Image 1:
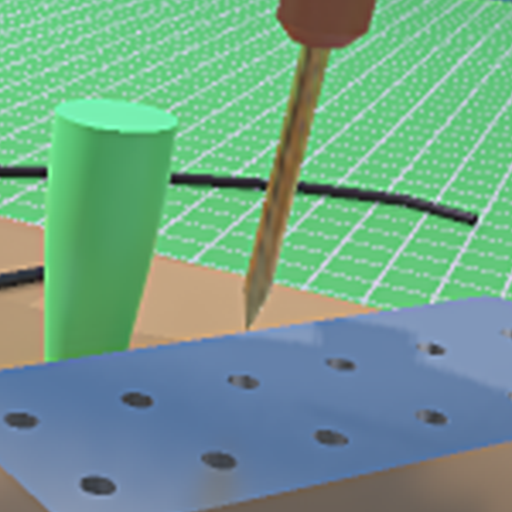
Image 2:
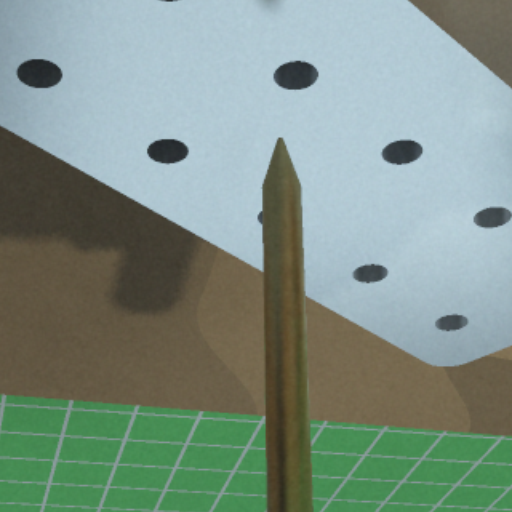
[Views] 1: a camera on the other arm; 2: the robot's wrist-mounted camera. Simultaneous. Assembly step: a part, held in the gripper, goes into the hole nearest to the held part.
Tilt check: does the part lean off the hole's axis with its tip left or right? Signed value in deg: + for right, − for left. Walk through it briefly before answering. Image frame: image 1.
Tip at (247, 328)
30 mm back along its center line: (306, 87)
If it were straight, that would be at (295, 84)
The difference has a component of 11.0 px right
At about 8.95 px/mm, that's 11.0 / 8.95 = 1.2 mm
Its back end leans asin(1.2 / 30) = 2° that way, so its tip points left
Final answer: -2
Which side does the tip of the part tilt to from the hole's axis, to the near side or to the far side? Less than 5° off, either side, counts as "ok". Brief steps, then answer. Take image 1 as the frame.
Tip at (247, 328)
30 mm back along its center line: (306, 87)
If it were straight, that would be at (295, 84)
The difference has a component of 1.7 px to the near side
At about 1.85 px/mm, that's 1.7 / 1.85 = 0.9 mm
Its back end leans asin(0.9 / 30) = 2° that way, so its tip points to the far side
Final answer: ok
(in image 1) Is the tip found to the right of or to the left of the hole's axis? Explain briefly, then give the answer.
Tip at (247, 328), hole at (243, 381)
Gap along the axis ≈ 8.0 mm
Pushed straight in, it lands at (236, 386)
Its miss has a component of 6.6 px left
Scale that way ≈ 7.88 px/mm
Offset = 6.6 / 7.88 = 0.8 mm
Final answer: Left
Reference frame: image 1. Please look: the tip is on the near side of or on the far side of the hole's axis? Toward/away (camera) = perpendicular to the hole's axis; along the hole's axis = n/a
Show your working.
Image 1: tip at (247, 328), hole at (243, 381)
Image 2: tip at (280, 139), hole at (295, 75)
Let g be the gap along the axis, d the offset away from image 1's camera, and s the offset to the right in image 1
s ≈ -0.8 mm
In image 1 it looks 6.6 mm out along the axis: 0.92 g + 0.4 d = 6.6
In image 2 it looks -1.8 mm across the axis (right is positive): 1.0 d - 0.1 s = -1.8
Solving: g = 8.0 mm, d = -1.9 mm
Final answer: Near side
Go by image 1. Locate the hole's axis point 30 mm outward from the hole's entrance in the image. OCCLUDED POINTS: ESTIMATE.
(289, 150)
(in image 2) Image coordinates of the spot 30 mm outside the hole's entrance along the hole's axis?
(319, 370)
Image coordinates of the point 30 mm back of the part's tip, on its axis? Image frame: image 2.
(289, 471)
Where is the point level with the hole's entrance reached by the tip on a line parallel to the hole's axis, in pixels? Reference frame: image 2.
(275, 70)
